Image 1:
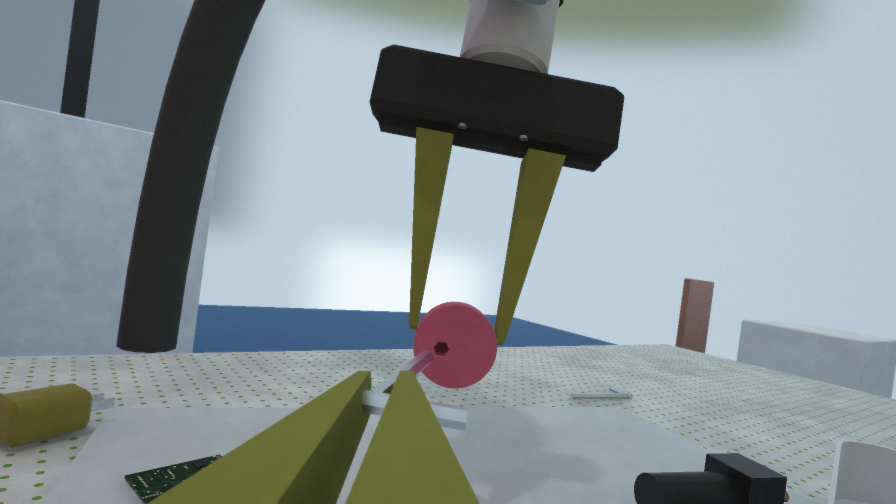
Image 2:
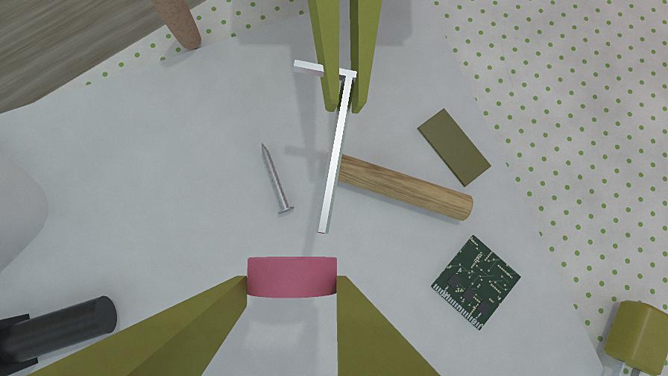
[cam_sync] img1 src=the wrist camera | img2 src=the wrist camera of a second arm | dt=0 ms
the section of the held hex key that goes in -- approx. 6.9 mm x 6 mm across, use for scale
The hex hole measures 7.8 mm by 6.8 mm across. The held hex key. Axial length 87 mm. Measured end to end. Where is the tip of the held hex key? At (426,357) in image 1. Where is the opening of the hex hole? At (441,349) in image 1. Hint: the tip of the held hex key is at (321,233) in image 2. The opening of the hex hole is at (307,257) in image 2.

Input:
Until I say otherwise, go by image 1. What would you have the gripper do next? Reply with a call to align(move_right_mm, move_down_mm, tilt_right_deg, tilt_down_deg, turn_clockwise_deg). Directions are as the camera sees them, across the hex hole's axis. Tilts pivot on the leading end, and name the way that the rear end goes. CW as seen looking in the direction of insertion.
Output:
align(7.1, -1.5, 10, 2, 3)
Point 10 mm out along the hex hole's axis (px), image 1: (441,353)
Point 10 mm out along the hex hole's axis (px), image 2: (307,236)
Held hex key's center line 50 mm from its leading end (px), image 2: (338,137)
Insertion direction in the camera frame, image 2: [0.00, 0.99, -0.16]
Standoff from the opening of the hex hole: 12 mm
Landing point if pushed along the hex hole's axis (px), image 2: (321,257)
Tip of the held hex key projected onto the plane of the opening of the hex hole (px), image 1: (427,352)
